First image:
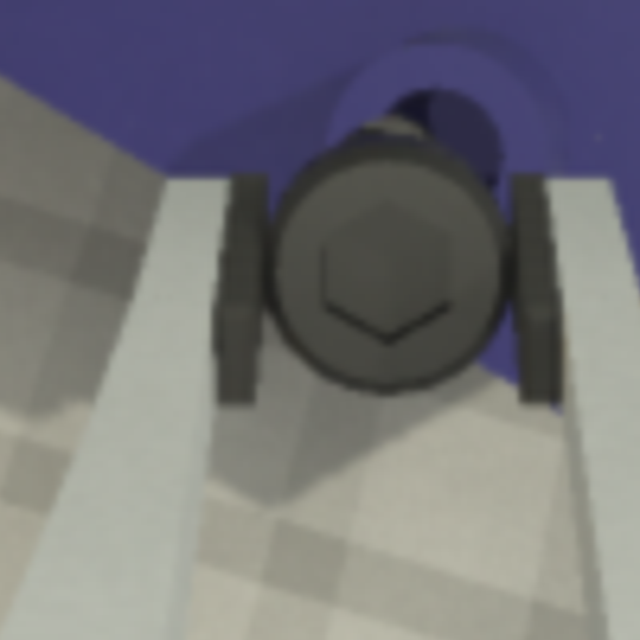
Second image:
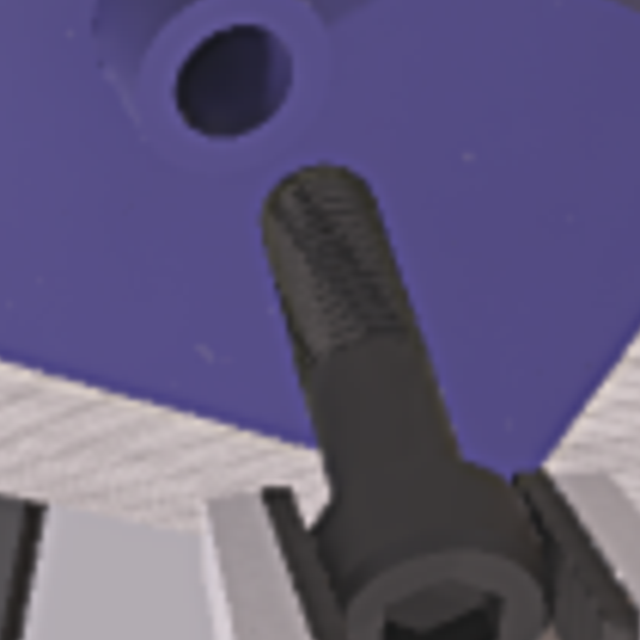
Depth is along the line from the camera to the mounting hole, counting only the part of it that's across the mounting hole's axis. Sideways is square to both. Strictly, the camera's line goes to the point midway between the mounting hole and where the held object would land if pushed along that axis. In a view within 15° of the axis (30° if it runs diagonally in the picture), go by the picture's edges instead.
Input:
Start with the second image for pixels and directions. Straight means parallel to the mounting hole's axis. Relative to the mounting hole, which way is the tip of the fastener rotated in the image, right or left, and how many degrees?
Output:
Right, 10 degrees
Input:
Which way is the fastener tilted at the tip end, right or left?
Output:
Right
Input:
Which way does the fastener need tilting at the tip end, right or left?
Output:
Left
